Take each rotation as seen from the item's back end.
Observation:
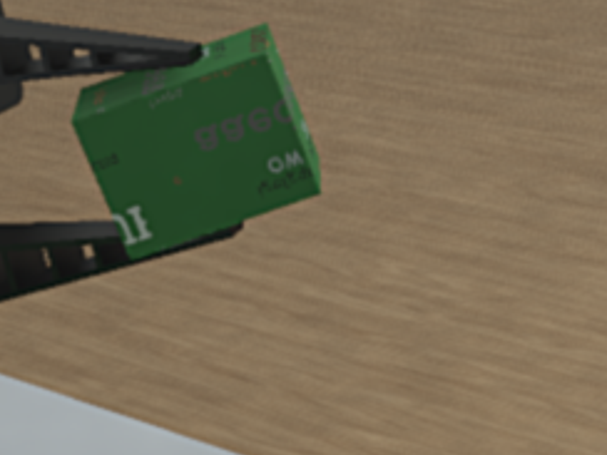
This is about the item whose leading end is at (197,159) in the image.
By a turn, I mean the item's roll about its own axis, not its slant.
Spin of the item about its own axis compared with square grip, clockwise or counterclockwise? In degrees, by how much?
clockwise, 8°
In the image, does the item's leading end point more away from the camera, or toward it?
toward
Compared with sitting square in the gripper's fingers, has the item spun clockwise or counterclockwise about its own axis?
clockwise
